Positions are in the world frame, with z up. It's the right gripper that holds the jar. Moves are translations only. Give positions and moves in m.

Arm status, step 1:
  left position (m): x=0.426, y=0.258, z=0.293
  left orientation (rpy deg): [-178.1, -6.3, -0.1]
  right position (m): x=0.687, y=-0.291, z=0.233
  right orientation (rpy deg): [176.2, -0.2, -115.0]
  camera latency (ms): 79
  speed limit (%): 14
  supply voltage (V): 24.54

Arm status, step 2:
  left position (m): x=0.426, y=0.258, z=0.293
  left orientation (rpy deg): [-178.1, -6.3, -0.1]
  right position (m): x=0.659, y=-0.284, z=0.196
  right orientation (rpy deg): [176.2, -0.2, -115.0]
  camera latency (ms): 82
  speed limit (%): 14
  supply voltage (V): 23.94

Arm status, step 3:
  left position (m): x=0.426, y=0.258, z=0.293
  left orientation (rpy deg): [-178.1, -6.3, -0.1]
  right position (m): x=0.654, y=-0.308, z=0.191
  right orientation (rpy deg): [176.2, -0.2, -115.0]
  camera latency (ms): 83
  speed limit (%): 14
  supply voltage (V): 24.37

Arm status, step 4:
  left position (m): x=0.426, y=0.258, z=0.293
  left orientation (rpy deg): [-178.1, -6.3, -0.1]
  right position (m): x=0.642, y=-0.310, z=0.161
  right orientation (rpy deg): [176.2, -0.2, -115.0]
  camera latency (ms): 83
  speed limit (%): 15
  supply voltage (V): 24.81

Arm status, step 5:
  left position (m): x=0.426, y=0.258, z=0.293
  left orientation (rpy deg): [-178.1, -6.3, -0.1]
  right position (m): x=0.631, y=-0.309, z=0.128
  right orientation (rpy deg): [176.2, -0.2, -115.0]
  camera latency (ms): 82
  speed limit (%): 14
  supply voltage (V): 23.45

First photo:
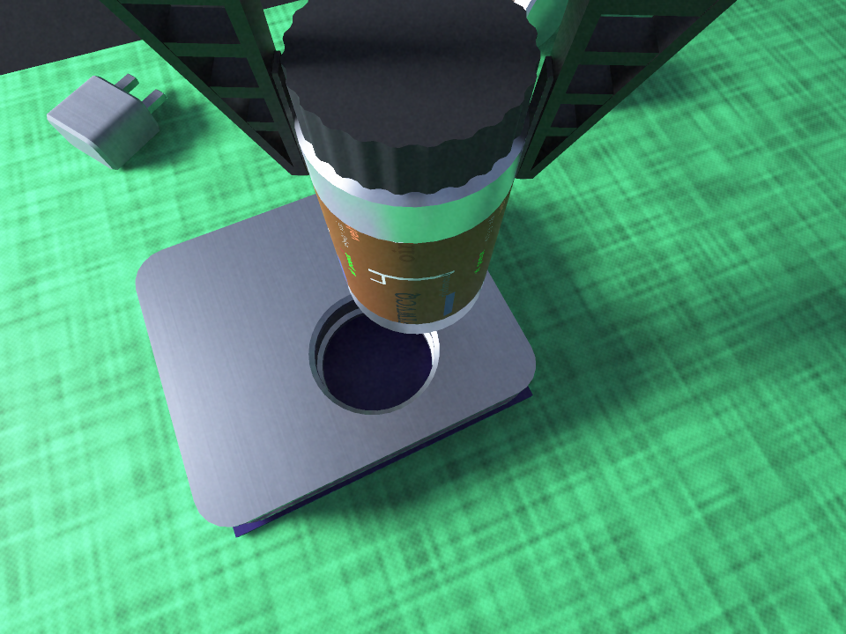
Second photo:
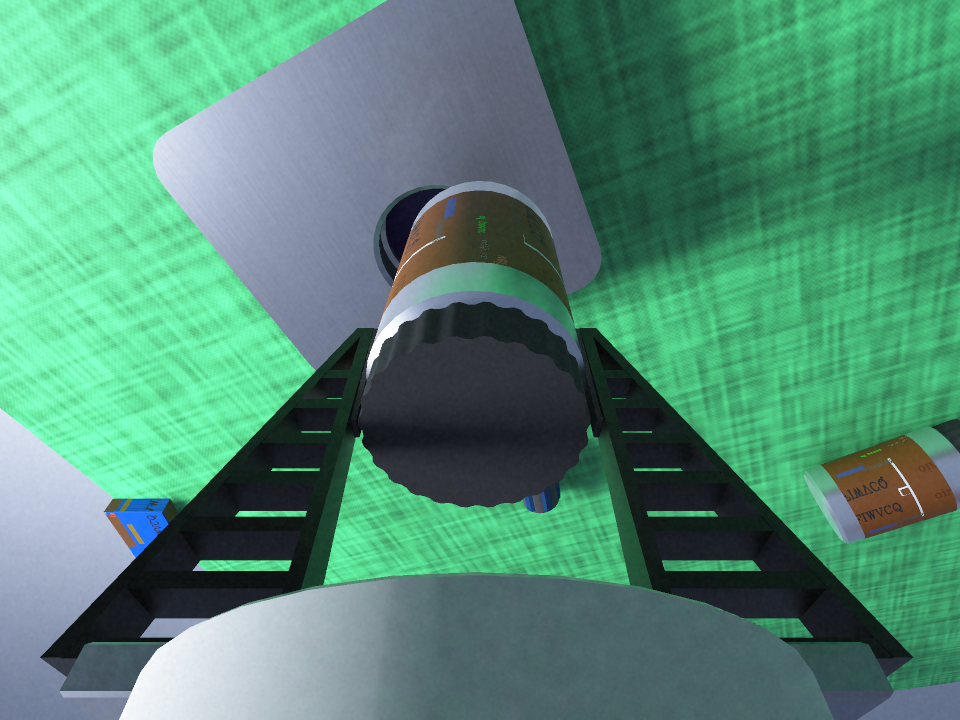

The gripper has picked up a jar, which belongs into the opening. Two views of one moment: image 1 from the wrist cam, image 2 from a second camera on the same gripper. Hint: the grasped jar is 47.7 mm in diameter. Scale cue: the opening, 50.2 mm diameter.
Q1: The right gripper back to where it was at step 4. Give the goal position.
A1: x=0.642, y=-0.310, z=0.161
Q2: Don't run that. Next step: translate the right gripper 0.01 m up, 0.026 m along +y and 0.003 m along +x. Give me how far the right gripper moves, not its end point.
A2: x=0.003, y=0.026, z=0.010
